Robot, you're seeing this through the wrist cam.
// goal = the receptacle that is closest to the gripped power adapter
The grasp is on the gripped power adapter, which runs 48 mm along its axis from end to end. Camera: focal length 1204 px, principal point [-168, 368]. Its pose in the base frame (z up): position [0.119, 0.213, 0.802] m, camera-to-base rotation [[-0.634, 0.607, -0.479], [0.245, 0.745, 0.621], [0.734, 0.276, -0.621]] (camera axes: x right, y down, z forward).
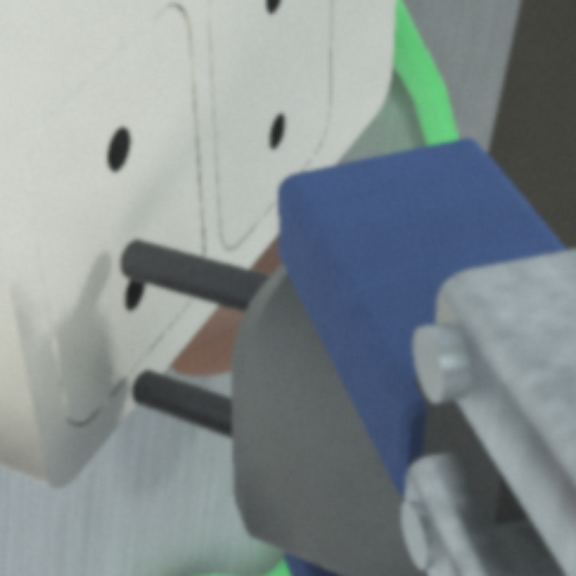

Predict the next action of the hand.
Move the gripped power adapter 11 mm up in the image and 4 mm closer to the camera. Then guide it straight in.
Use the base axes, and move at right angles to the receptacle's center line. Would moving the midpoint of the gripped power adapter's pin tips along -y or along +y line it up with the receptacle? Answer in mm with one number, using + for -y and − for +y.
+11
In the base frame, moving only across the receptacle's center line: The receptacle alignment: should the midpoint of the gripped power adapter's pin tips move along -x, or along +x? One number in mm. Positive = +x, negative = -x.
-4
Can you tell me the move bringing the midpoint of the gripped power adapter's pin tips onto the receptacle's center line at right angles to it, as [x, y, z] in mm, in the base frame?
[-4.1, -10.6, 0.0]
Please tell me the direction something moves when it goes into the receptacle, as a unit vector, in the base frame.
[0.00, 0.00, -1.00]
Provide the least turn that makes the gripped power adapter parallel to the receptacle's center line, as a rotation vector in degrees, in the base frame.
[2, -1, 0]
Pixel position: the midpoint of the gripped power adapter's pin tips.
[133, 324]
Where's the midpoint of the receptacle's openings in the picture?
[127, 223]
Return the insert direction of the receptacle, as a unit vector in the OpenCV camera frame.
[-0.73, -0.28, 0.62]
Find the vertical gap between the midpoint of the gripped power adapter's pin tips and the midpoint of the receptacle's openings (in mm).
2 mm
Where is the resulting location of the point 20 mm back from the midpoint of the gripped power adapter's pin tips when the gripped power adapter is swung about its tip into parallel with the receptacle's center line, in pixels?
[306, 373]
